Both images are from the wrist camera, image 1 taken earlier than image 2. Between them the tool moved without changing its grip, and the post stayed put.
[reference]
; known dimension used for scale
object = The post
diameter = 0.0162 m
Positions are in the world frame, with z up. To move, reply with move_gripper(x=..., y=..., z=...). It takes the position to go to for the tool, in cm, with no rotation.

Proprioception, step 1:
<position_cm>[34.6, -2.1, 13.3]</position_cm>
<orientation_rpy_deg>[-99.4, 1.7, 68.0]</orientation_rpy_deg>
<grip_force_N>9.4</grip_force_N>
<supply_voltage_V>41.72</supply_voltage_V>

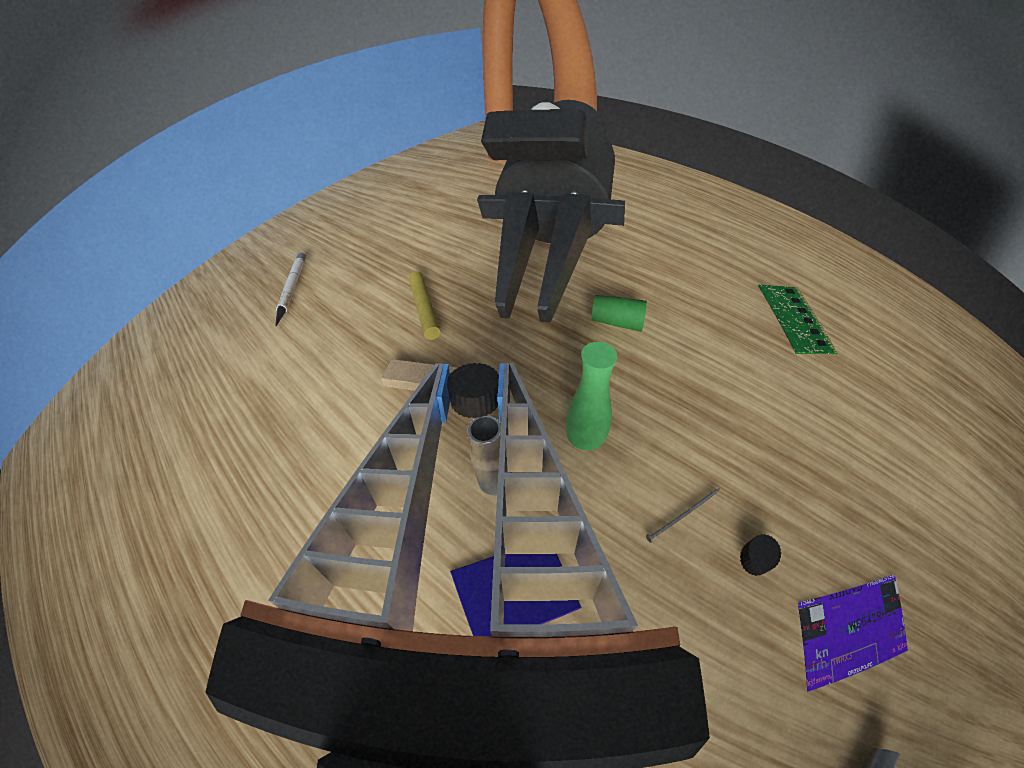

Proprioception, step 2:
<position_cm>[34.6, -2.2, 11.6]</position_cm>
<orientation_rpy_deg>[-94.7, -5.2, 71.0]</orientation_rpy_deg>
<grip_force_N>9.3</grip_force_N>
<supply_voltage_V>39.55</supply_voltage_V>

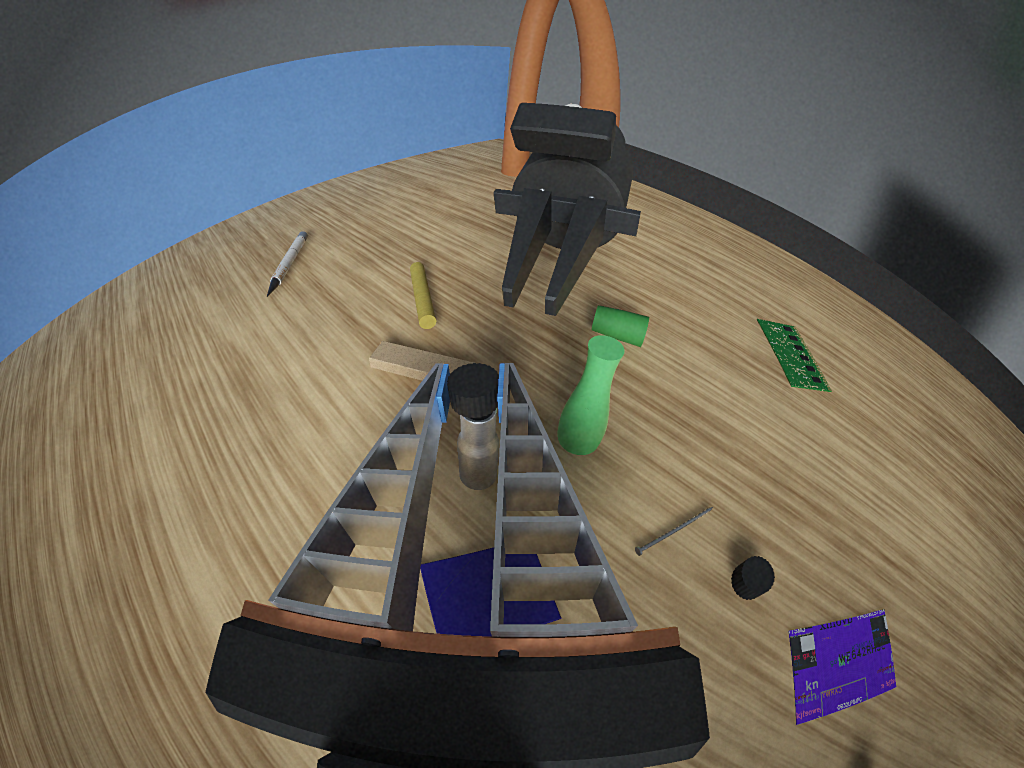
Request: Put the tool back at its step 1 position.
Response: move_gripper(x=34.6, y=-2.1, z=13.3)
